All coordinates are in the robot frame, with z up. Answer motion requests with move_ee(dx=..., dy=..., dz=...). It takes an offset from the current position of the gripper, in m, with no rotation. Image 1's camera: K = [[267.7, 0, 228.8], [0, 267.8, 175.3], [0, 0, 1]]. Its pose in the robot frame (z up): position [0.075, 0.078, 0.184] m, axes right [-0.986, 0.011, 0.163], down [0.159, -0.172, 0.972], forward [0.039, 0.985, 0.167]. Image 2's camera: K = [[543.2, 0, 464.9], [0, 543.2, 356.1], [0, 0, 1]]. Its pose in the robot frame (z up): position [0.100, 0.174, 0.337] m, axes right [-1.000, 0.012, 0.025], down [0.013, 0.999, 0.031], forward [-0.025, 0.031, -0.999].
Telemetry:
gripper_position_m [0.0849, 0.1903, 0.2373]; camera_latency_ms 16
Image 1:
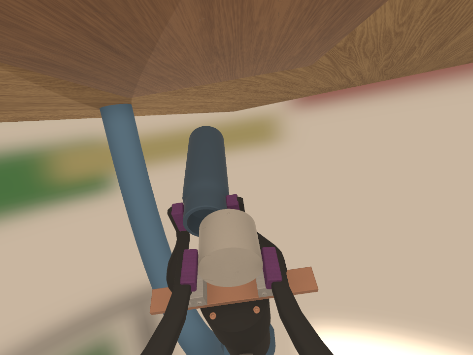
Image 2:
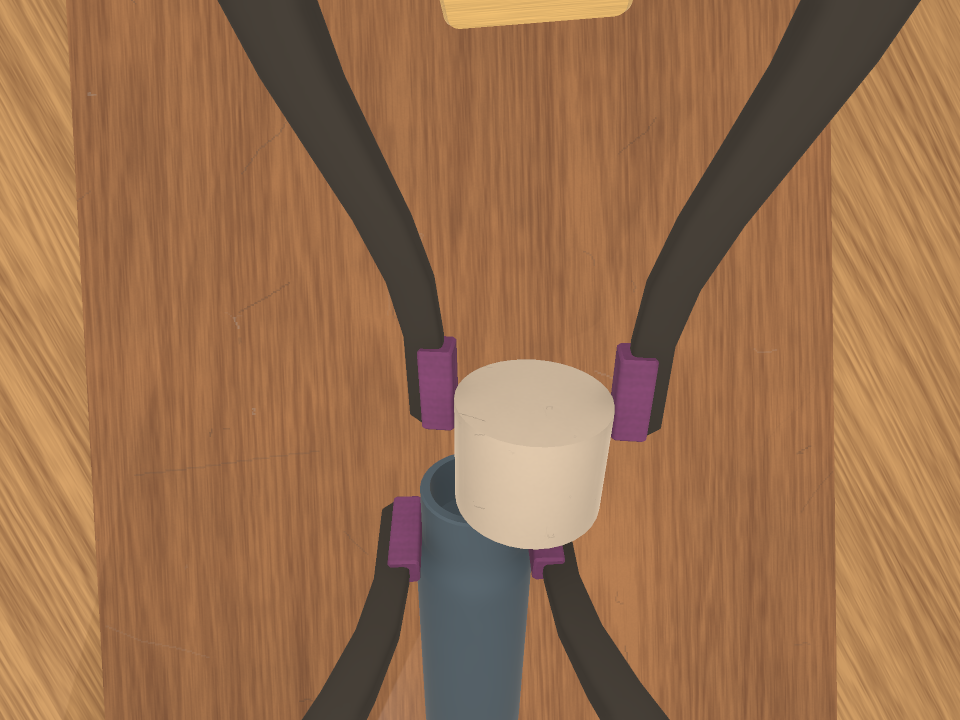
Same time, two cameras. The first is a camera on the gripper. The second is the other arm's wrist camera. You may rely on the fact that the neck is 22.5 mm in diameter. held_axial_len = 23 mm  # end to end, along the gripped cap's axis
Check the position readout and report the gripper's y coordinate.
0.1903
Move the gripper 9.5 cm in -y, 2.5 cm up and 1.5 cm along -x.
move_ee(dx=-0.0150, dy=-0.0950, dz=0.0250)
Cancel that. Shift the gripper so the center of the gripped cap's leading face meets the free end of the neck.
move_ee(dx=0.0100, dy=-0.0007, dz=-0.0051)
